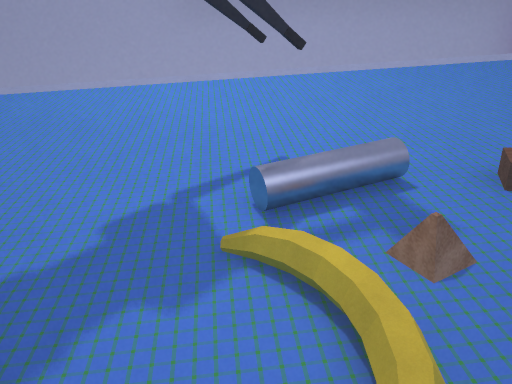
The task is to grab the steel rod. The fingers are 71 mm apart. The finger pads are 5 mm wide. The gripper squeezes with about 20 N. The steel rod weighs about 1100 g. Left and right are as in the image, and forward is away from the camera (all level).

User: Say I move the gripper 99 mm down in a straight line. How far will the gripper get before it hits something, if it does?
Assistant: All the way
